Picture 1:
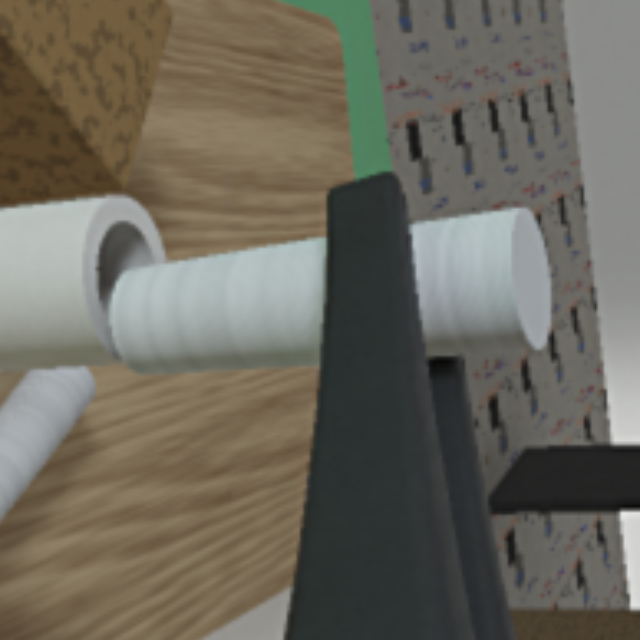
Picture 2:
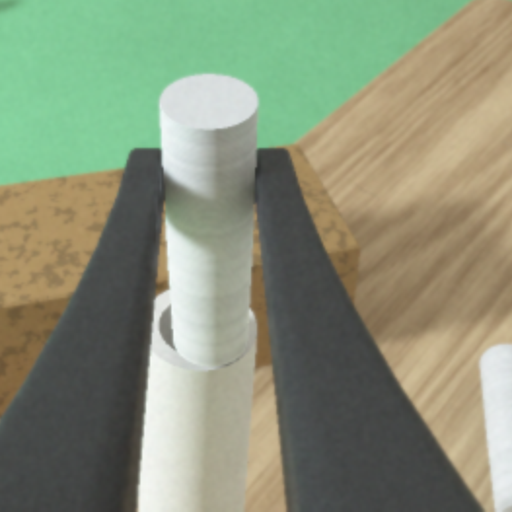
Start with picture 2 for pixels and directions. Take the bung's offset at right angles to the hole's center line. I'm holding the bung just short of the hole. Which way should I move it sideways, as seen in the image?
Left.
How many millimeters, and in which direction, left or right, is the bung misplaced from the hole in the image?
1.9 mm, right
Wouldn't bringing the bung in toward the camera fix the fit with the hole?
No
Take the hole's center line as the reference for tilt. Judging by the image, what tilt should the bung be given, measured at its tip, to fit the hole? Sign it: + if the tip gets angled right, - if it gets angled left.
-2°
